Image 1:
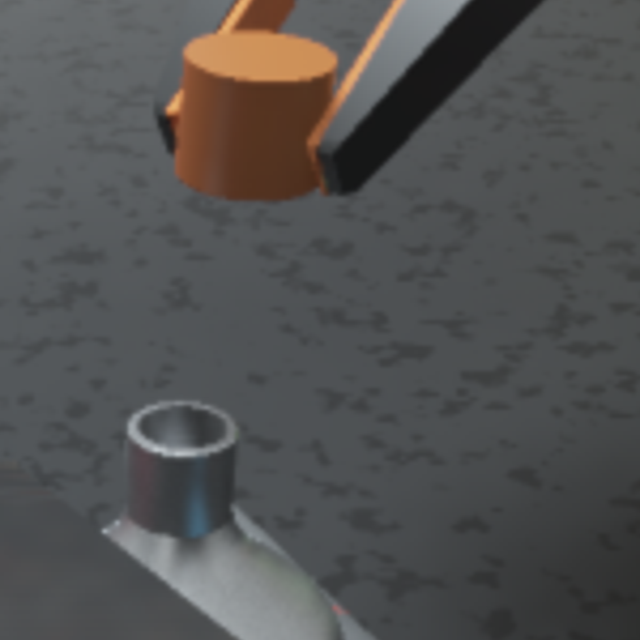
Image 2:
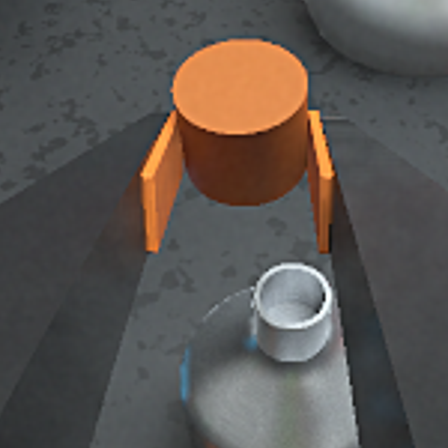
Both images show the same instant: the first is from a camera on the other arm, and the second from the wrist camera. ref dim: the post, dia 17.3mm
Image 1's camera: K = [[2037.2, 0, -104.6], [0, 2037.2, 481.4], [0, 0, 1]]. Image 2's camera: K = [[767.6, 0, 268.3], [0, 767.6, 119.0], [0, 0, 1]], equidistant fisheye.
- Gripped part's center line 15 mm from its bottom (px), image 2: (241, 96)
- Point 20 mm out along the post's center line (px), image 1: (187, 311)
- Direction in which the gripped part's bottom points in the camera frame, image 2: [0.04, 0.69, 0.72]
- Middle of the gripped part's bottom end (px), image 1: (247, 175)
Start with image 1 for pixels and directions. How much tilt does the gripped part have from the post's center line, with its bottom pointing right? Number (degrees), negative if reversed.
-2
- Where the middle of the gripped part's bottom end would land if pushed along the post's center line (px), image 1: (231, 443)
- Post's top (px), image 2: (292, 295)
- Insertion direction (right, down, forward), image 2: [0.00, 0.70, 0.71]
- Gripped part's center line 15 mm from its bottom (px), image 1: (258, 74)
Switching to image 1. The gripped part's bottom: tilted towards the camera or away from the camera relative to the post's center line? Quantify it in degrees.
0°
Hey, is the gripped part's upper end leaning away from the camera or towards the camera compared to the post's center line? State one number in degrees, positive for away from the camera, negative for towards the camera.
0
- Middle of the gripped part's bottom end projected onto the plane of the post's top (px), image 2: (251, 295)
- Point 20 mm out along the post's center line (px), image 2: (295, 241)
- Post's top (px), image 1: (182, 426)
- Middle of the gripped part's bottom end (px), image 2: (246, 158)
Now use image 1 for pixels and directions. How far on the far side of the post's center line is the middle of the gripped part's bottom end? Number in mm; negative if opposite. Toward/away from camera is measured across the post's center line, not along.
-4.5
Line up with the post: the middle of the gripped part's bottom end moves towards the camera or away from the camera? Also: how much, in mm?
Away, 4.5 mm
